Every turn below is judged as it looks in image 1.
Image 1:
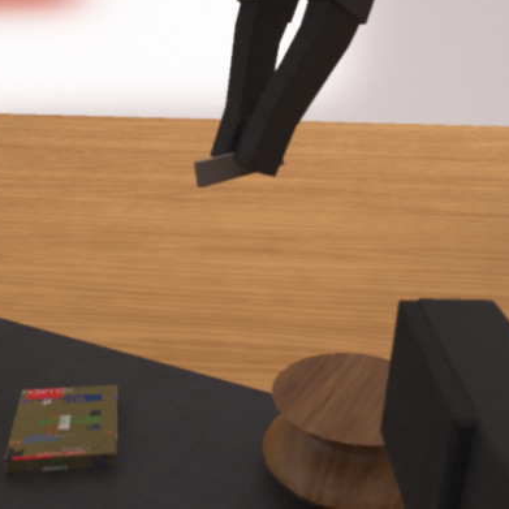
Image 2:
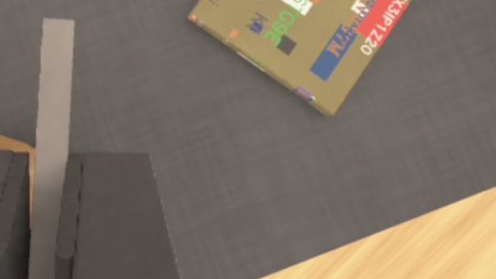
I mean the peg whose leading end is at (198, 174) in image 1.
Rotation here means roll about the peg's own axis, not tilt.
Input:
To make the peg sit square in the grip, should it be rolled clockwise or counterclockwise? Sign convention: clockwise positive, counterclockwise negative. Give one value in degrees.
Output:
6

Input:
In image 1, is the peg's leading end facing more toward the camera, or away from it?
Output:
toward

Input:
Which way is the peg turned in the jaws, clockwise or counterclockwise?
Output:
counterclockwise
